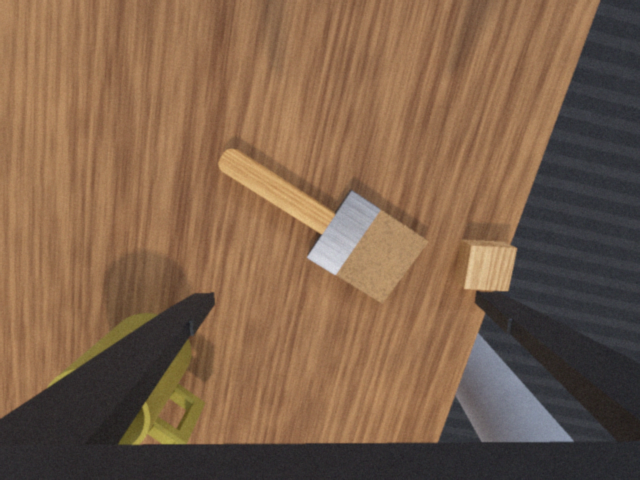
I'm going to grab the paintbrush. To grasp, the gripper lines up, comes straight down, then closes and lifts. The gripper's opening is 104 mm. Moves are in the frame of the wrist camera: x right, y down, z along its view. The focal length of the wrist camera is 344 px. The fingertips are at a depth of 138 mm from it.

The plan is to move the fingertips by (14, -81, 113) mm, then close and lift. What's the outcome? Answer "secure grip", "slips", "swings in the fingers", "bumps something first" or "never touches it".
never touches it

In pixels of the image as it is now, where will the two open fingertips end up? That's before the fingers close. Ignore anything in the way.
(281, 160) and (424, 159)

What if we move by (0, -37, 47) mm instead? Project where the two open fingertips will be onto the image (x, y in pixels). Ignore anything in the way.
(241, 213) and (435, 212)

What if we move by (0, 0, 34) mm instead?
(235, 286) and (444, 285)
